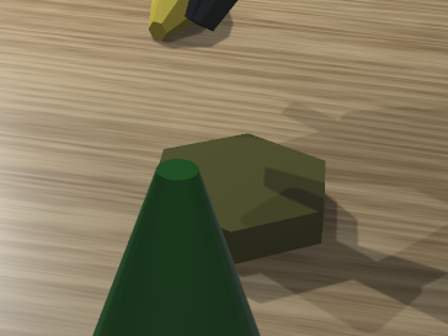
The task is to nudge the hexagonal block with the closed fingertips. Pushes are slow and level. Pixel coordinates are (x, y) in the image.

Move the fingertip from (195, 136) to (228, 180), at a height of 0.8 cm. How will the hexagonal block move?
It slides along with almost no turn.
